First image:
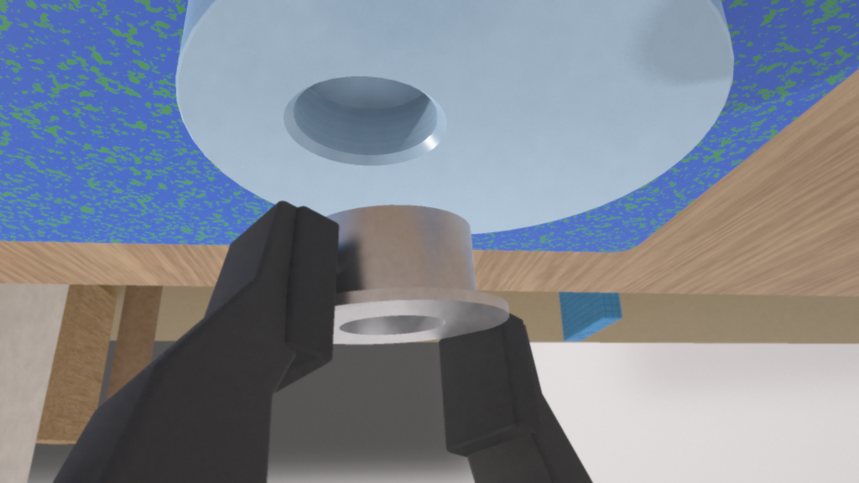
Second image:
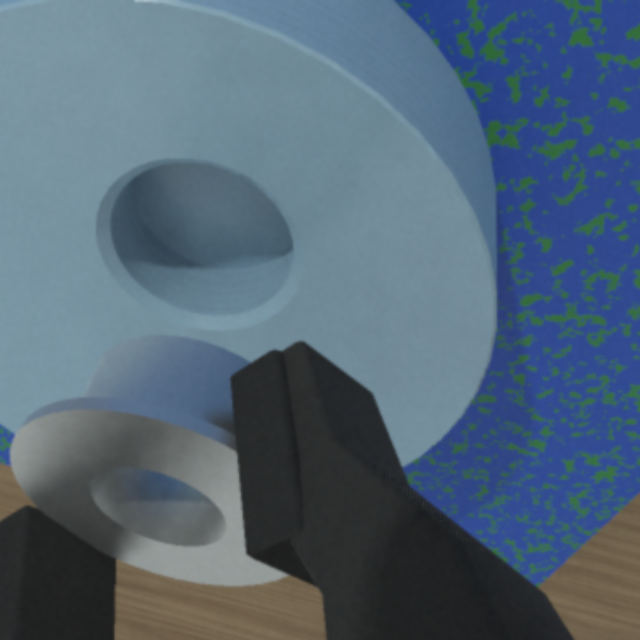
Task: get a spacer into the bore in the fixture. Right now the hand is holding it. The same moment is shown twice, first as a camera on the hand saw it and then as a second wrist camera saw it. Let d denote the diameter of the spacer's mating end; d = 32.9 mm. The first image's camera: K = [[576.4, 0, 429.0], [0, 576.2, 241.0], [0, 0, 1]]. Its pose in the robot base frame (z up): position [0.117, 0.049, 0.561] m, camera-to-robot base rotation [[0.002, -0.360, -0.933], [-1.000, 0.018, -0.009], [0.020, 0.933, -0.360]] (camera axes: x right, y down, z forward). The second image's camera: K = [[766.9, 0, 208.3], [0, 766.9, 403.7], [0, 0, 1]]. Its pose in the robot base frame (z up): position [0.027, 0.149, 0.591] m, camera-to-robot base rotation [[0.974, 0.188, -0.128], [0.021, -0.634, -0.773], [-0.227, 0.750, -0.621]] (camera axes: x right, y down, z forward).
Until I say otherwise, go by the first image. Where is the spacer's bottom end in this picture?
(388, 235)
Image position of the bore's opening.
(366, 126)
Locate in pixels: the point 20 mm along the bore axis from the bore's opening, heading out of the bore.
(364, 205)
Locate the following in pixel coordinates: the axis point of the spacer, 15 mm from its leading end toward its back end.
(392, 309)
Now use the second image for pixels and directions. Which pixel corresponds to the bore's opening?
(197, 252)
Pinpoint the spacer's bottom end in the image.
(194, 409)
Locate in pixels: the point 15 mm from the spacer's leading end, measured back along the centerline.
(164, 490)
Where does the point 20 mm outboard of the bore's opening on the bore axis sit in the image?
(168, 332)
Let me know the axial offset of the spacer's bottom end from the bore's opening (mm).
30 mm
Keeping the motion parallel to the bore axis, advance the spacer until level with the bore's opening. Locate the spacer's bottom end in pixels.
(234, 284)
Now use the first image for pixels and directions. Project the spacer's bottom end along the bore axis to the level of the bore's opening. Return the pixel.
(389, 109)
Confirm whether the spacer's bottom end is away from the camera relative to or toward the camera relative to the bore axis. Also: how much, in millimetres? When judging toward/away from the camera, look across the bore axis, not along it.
Toward, 7 mm
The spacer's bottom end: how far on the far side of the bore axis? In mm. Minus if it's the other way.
-7
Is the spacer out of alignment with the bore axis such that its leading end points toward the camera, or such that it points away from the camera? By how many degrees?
Toward, 3°
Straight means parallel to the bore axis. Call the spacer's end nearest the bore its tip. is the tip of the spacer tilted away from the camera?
no
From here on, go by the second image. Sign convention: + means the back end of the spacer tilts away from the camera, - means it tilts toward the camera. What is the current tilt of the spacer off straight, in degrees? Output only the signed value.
+3
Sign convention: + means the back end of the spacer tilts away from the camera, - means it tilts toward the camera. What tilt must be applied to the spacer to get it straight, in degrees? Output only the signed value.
-3
